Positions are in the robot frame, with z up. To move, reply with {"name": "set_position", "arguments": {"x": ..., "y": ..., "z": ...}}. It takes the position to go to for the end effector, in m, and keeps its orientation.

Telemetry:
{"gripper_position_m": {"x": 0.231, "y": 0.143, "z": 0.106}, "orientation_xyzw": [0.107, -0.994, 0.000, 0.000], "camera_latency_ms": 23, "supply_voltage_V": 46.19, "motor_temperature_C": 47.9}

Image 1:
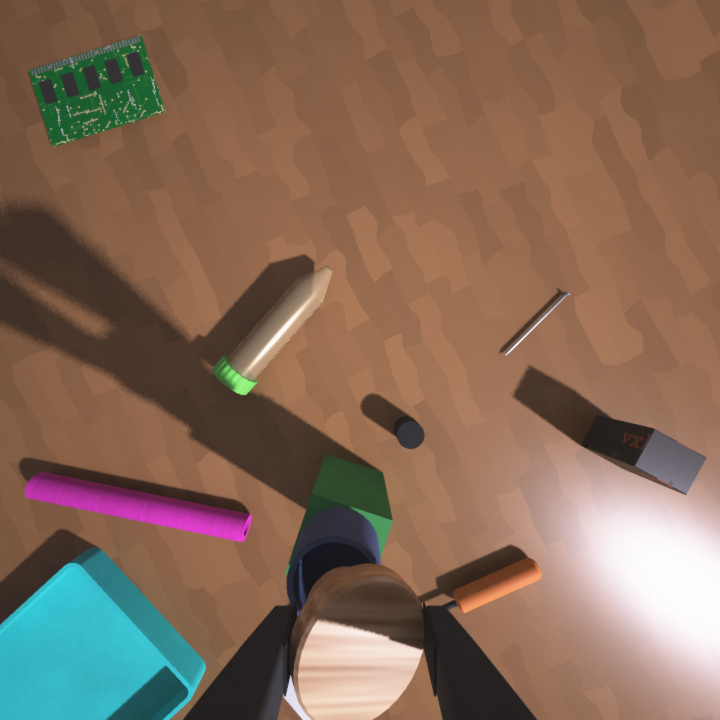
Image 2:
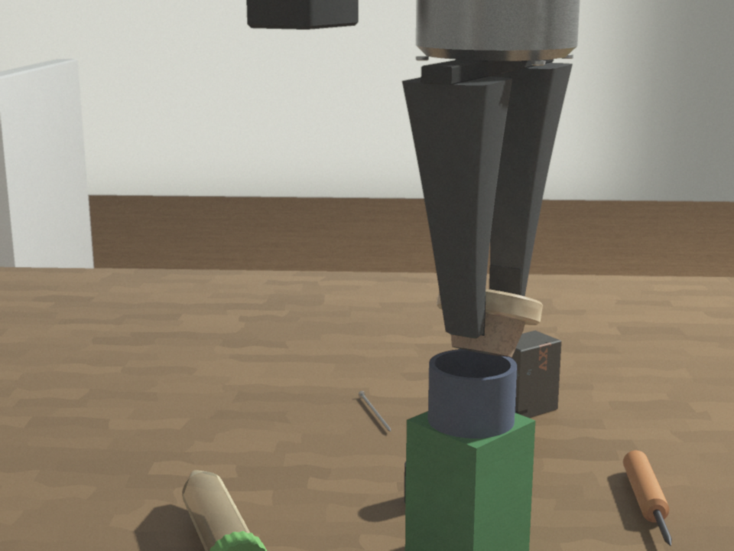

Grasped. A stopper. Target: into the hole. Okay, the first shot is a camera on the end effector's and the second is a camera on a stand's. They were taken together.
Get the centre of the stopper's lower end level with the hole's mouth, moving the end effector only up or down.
{"name": "set_position", "arguments": {"x": 0.231, "y": 0.143, "z": 0.101}}
